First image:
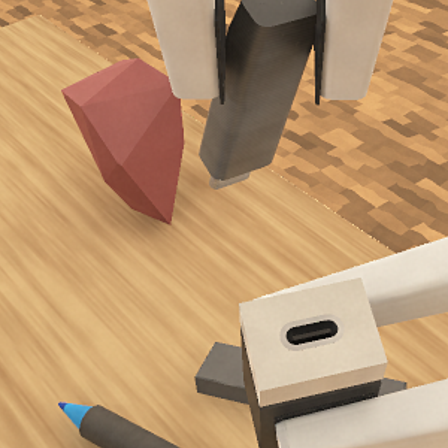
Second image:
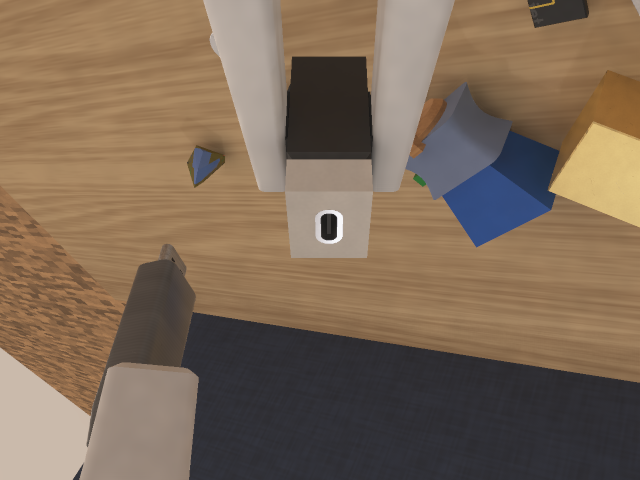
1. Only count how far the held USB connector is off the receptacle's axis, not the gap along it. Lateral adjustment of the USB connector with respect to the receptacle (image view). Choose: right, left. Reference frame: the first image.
Right

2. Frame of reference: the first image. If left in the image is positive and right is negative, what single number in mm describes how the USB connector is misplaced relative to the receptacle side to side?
+14.8 mm

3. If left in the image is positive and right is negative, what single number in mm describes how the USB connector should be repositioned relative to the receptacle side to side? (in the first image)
-14.8 mm

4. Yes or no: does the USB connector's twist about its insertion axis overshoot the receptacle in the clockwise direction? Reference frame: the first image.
No

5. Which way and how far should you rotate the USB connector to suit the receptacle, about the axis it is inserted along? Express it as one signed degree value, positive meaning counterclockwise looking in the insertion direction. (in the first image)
-17°

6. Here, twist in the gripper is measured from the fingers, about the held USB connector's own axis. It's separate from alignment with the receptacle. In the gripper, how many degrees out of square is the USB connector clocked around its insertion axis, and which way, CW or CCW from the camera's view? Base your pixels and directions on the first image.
30° CCW

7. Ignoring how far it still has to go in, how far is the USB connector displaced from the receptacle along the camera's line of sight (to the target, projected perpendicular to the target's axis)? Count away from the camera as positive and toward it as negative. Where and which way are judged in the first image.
+29.5 mm

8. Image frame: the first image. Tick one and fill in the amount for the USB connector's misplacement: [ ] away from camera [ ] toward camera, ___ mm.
Away from camera, 29.5 mm

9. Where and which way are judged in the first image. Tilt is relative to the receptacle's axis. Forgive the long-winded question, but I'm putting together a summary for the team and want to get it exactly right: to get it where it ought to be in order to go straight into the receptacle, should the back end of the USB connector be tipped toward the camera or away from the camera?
Toward

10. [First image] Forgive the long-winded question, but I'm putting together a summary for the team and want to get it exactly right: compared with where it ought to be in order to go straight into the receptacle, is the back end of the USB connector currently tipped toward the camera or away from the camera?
Away

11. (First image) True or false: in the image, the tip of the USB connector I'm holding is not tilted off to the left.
False

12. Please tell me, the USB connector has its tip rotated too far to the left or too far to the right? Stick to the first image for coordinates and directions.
Too far to the left.
